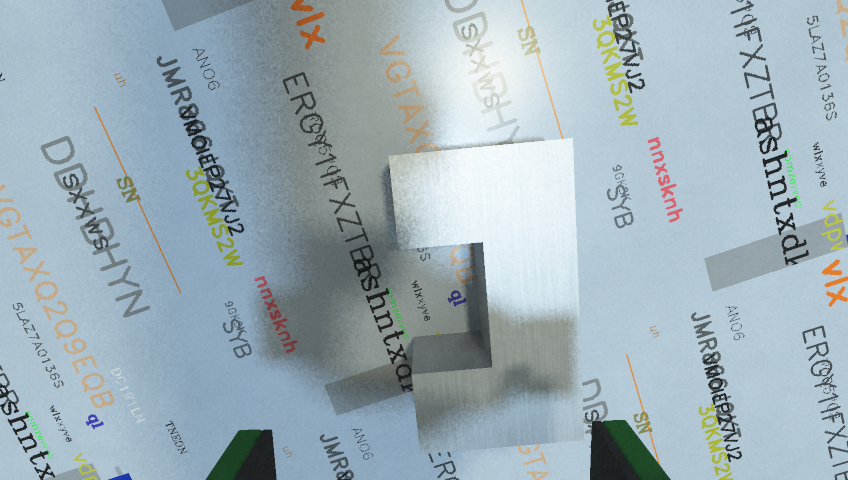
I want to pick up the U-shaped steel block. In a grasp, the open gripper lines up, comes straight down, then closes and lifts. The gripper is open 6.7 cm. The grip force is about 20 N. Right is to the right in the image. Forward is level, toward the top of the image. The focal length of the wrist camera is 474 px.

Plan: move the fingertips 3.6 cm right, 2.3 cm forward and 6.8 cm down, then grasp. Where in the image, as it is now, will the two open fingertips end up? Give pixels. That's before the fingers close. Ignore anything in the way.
(435, 285) and (628, 280)

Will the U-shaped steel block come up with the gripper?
Yes
